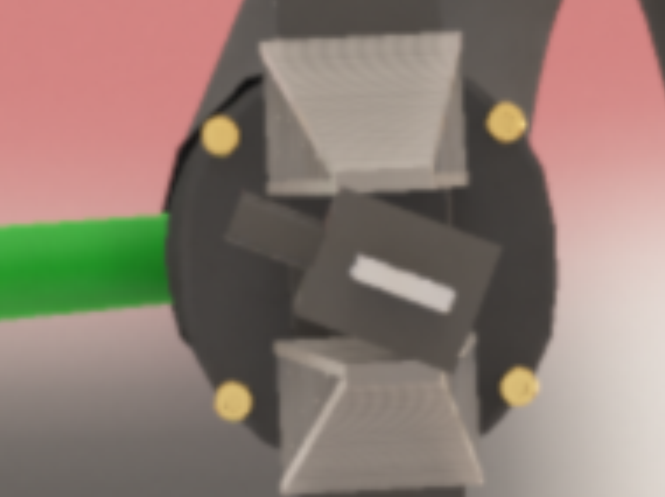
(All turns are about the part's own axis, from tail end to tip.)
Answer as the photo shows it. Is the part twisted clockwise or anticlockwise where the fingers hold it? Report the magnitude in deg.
clockwise, 24 degrees
